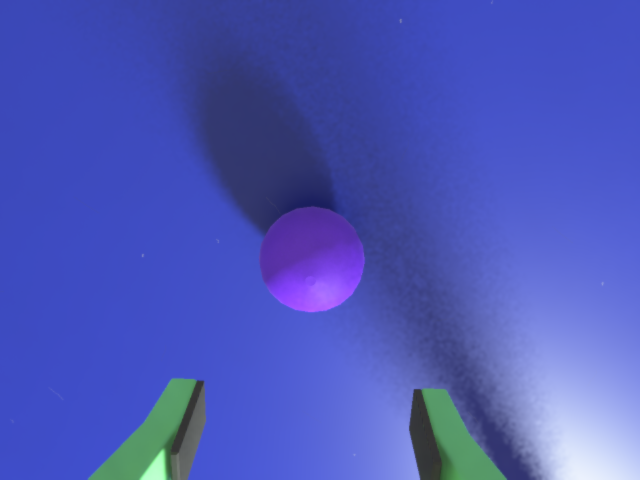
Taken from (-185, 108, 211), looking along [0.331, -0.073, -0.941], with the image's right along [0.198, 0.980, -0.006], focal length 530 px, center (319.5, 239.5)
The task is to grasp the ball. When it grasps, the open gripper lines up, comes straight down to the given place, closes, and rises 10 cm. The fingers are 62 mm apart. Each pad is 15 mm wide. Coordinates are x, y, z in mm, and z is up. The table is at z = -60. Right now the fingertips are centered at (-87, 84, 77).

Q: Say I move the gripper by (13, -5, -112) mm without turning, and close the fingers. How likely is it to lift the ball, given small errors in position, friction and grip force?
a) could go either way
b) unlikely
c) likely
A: a
